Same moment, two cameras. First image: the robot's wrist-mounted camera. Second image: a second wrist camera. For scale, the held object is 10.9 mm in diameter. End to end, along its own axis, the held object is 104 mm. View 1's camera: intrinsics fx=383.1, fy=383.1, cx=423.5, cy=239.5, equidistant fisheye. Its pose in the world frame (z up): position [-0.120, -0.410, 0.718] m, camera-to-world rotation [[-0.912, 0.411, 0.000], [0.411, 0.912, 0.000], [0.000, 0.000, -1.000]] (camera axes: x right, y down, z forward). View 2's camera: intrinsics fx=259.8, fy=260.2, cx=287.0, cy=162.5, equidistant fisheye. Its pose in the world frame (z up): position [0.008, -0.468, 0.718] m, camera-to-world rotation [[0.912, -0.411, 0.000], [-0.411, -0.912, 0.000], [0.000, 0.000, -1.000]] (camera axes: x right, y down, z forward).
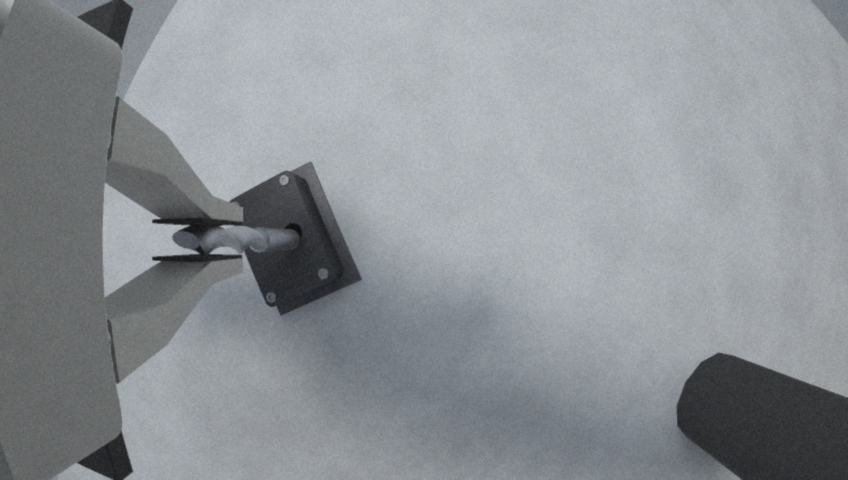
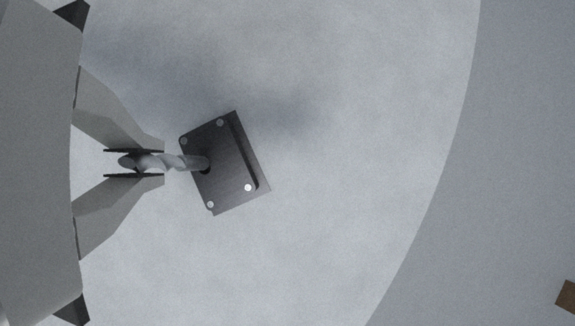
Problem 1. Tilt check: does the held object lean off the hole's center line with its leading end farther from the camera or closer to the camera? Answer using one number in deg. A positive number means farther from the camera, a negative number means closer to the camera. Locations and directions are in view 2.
-1
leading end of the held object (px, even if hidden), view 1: [290, 239]
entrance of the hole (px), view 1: [292, 232]
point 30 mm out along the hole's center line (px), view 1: [272, 231]
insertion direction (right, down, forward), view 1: [0.00, 0.00, 1.00]
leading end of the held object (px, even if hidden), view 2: [203, 163]
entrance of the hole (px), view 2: [204, 167]
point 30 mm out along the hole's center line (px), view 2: [191, 168]
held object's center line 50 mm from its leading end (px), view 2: [176, 163]
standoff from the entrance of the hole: 2.7 mm
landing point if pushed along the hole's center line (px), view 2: [204, 163]
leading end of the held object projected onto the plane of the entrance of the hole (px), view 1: [292, 239]
